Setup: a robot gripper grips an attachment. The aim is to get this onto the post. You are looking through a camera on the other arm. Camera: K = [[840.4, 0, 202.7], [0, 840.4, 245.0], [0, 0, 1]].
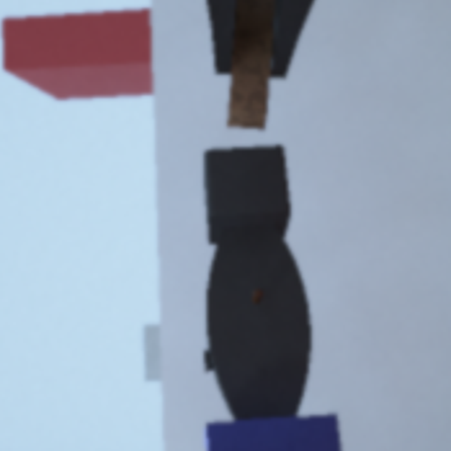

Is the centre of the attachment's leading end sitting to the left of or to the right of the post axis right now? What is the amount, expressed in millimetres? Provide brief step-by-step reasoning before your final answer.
Leading end at (242, 163), post at (246, 119)
Gap along the axis ≈ 6.9 mm
Pushed straight on, it lands at (245, 125)
Its miss has a component of 1.2 px to the left
Scale that way ≈ 6.18 px/mm
Offset = 1.2 / 6.18 = 0.2 mm
=> 0.2 mm left

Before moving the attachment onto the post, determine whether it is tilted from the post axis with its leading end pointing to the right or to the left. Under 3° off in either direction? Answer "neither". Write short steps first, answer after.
Leading end at (242, 163)
30 mm back along its center line: (259, 346)
If it were straight, that would be at (228, 346)
The difference has a component of 30.3 px to the right
At about 6.75 px/mm, that's 30.3 / 6.75 = 4.5 mm
Its rear end leans asin(4.5 / 30) = 9° that way, so its leading end points to the left
=> left

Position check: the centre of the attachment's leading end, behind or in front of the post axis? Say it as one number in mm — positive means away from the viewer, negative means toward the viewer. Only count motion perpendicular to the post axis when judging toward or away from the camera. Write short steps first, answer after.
Leading end at (242, 163), post at (246, 119)
Gap along the axis ≈ 6.9 mm
Pushed straight on, it lands at (245, 125)
Its miss has a component of 6.0 px away from the viewer
Scale that way ≈ 2.93 px/mm
Offset = 6.0 / 2.93 = 2.0 mm
=> 2.0

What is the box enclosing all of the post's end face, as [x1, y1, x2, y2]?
[226, 108, 267, 130]

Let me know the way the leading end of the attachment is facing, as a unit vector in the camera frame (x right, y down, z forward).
[-0.07, -0.94, 0.34]
